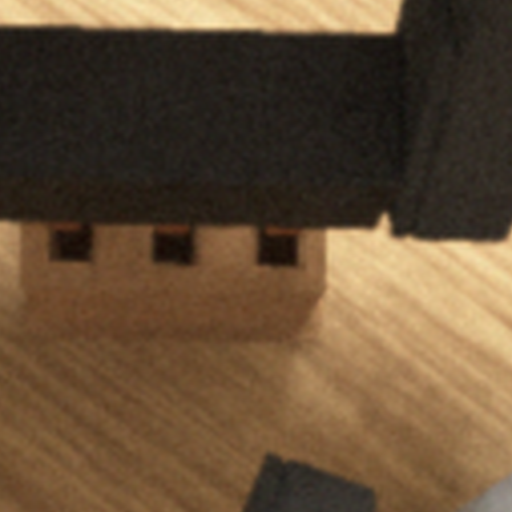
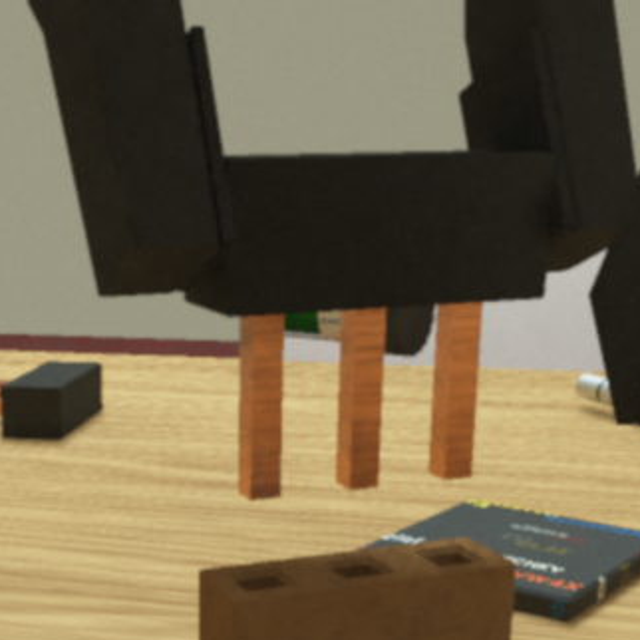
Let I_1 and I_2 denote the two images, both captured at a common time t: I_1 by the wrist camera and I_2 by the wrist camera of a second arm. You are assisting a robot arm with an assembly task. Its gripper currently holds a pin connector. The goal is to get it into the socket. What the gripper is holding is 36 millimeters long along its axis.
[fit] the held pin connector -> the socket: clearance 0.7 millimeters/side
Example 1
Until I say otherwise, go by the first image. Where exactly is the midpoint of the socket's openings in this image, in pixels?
[173, 242]

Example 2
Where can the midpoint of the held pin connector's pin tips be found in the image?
[172, 215]

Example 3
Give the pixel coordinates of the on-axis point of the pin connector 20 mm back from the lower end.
[174, 161]

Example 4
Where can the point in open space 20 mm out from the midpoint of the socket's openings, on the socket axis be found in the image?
[174, 194]

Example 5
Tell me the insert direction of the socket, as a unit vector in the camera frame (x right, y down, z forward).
[0.00, 0.15, 0.99]

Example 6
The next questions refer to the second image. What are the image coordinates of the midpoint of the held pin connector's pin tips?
[356, 484]

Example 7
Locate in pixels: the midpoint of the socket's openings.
[358, 567]

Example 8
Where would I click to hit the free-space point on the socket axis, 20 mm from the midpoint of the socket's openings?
[363, 396]

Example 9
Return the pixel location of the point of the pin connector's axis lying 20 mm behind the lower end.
[363, 307]

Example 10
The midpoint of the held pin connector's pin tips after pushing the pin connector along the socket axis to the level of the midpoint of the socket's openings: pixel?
[354, 565]

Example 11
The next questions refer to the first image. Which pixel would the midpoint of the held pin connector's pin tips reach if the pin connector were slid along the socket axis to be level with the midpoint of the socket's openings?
[172, 236]
